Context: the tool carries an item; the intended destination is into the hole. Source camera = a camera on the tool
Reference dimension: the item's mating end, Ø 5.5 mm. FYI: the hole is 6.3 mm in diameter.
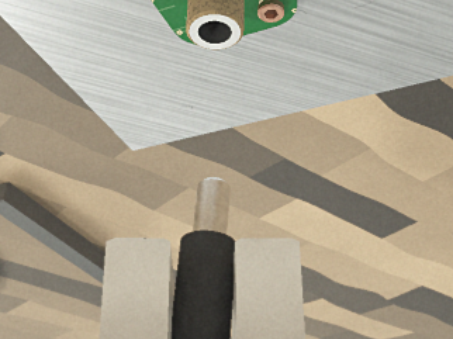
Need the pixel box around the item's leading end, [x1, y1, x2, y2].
[202, 177, 226, 189]
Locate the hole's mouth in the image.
x=214, y=32
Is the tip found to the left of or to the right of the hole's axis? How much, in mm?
Right, 1 mm
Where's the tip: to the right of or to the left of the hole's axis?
Right
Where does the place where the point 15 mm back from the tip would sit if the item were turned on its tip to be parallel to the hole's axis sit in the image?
x=211, y=266
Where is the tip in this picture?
x=214, y=183
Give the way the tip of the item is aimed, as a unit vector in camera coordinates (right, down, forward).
[0.08, -0.87, 0.49]
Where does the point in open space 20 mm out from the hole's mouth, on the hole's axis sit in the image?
x=211, y=122
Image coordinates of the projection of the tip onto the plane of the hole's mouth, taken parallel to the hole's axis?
x=219, y=33
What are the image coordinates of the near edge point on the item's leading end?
x=214, y=177
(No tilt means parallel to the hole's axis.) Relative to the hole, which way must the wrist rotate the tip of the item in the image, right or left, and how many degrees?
Left, 3 degrees
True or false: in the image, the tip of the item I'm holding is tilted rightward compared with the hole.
True
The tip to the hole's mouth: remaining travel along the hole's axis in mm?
32 mm
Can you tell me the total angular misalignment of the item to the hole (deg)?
3°
